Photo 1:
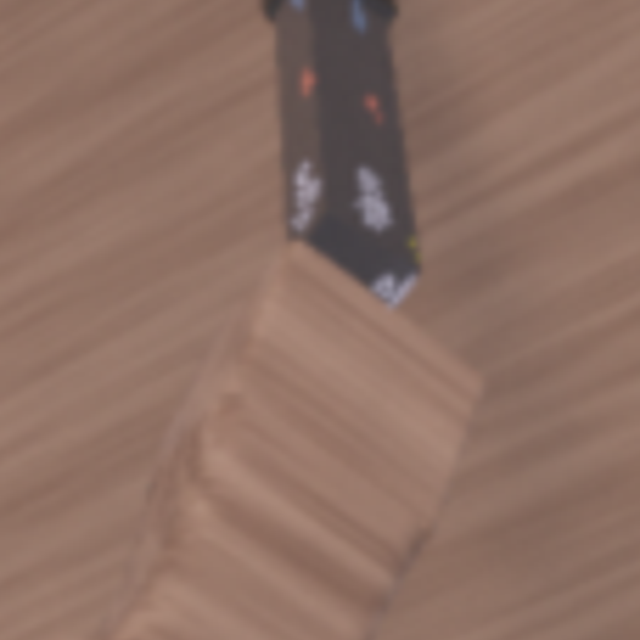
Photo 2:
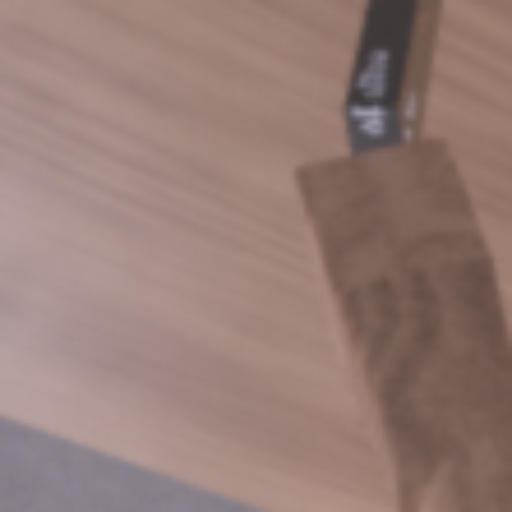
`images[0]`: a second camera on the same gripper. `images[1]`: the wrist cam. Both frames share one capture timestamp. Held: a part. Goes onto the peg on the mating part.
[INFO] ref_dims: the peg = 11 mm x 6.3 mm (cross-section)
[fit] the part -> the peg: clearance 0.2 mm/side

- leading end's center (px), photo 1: (344, 363)
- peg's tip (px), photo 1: (354, 268)
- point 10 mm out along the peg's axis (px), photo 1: (360, 329)
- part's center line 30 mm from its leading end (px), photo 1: (242, 619)
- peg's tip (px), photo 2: (377, 154)
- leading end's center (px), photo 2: (382, 227)
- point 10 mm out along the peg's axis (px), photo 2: (368, 204)
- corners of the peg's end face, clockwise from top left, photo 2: (342, 109), (398, 109), (410, 197), (358, 197)
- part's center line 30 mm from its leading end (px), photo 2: (454, 433)
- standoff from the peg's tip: 13.5 mm
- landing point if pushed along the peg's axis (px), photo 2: (394, 159)
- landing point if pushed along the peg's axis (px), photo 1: (337, 281)
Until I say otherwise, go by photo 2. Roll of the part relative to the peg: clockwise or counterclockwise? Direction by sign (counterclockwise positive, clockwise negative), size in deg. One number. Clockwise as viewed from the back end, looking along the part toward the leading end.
0
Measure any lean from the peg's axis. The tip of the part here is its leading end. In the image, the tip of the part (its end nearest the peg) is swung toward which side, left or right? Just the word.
left
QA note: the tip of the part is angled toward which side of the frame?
Left
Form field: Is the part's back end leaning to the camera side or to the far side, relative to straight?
The back end leans 4° to the far side.
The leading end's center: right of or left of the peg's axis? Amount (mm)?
right, 1.9 mm
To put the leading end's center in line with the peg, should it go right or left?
left
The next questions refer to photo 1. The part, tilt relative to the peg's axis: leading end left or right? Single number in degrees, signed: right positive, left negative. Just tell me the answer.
20
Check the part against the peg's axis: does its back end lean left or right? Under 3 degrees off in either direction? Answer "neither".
left
